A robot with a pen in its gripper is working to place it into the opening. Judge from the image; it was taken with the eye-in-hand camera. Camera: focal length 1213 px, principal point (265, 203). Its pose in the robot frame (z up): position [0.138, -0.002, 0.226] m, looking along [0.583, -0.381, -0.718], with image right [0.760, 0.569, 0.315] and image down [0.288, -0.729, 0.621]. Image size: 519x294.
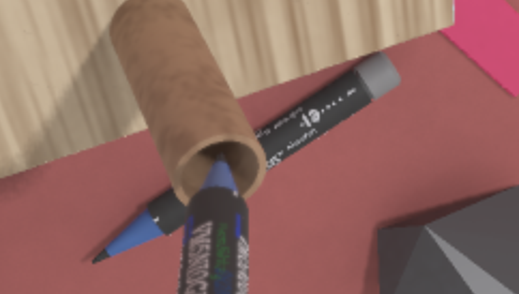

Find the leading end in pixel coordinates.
(220, 155)
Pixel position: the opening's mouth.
(220, 173)
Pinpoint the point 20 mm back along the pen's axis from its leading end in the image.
(217, 215)
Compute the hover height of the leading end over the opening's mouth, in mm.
2
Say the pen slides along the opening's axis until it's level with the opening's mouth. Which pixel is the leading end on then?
(217, 147)
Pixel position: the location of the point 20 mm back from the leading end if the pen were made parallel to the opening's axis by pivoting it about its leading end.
(258, 233)
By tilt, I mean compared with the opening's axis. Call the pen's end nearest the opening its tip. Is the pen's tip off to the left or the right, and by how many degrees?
The right, 13°
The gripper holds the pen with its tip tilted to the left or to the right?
The tip is tilted to the right.
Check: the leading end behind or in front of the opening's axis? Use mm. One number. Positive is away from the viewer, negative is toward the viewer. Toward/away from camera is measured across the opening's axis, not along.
-6
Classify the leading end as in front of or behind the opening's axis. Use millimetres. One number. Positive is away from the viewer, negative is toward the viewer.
-6
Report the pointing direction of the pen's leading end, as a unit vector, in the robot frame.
[0.37, 0.01, -0.93]
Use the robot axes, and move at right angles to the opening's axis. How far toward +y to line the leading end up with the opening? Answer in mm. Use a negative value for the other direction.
-4
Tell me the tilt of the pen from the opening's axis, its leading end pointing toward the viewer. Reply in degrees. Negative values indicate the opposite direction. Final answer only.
-18
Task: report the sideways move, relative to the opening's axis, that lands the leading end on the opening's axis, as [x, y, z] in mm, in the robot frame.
[3.7, -4.3, 0.0]
